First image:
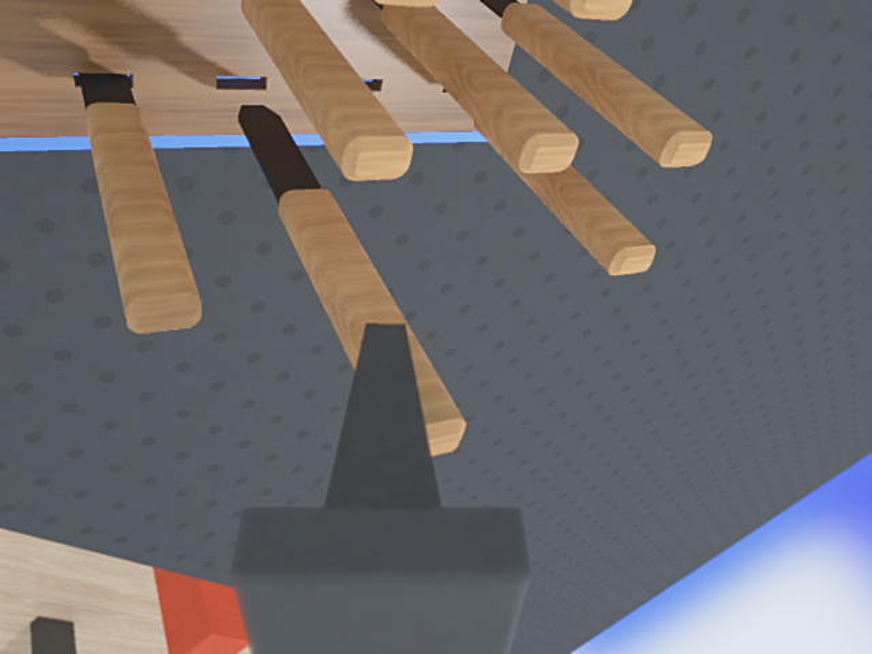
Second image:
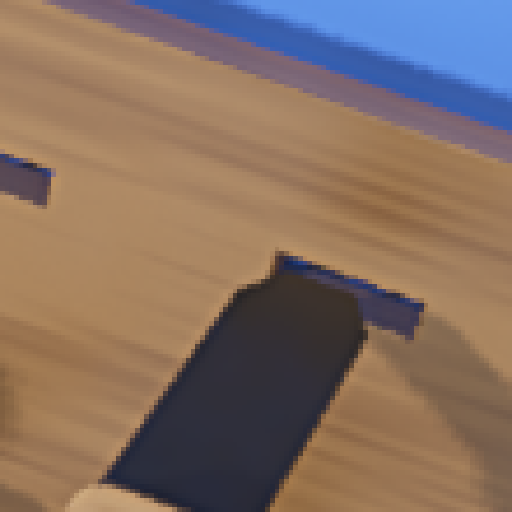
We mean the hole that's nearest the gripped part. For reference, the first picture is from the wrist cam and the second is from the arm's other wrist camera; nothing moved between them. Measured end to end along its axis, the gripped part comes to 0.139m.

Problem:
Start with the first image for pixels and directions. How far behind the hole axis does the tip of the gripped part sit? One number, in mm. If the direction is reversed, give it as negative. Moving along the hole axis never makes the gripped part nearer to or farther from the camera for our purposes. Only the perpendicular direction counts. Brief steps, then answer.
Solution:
The first image: tip at (252, 106), hole at (241, 83)
The second image: tip at (321, 286), hole at (344, 296)
Let g be the gap along the axis, d the offset away from the first image's camera, and s the offset to the right in the first image
s ≈ -0.4 mm
In the first image it looks 7.3 mm out along the axis: 0.46 g + 0.89 d = 7.3
In the second image it looks 0.4 mm out along the axis: 0.43 g - 0.67 d + 0.61 s = 0.4
Solving: g = 7.9 mm, d = 4.1 mm
Answer: 4.1
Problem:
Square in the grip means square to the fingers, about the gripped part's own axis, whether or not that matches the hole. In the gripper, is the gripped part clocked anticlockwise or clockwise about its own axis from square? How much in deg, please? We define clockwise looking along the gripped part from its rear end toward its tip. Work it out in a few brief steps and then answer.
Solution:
Across its tip, its midline runs from (241, 106) to (263, 106)
Square in the fingers, that would run from (241, 107) to (263, 104)
So it's rolled about 8° clockwise
Answer: Clockwise, 8°
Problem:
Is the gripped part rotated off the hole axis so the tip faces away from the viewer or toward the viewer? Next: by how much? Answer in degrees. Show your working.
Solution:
If it were straight, the gripped part would be seen about 29° from end-on
It's seen about 29° from end-on
Its rear end leans 29 - 29 = 0°
Answer: 0°
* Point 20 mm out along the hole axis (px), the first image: (257, 113)
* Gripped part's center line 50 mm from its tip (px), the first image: (298, 192)
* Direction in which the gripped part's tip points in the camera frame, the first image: [-0.40, -0.66, 0.64]
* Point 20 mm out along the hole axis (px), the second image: (293, 377)
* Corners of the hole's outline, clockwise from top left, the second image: (276, 251), (424, 304), (412, 341), (265, 288)
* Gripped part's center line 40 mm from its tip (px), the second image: (204, 466)
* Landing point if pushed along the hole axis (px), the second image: (340, 256)
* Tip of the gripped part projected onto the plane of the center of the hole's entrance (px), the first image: (246, 94)
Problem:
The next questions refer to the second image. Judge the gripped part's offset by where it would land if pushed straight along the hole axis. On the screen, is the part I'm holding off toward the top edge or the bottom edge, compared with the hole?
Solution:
top
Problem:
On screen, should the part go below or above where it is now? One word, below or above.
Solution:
below
